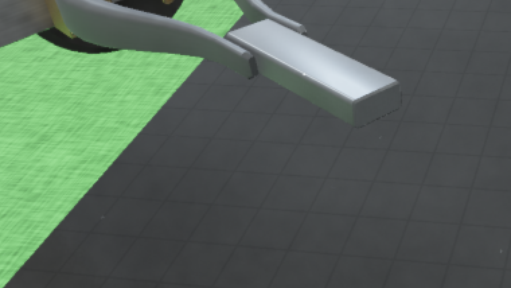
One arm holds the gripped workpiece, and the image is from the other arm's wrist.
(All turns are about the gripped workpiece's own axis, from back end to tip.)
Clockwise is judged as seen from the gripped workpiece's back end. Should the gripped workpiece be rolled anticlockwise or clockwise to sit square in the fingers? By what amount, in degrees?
4.9° clockwise
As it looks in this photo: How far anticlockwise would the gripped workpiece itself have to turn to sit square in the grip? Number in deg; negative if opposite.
+4.9
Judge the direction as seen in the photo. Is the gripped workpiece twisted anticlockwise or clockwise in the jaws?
Clockwise
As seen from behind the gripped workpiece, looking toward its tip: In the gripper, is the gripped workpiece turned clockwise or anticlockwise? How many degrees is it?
4.9° anticlockwise
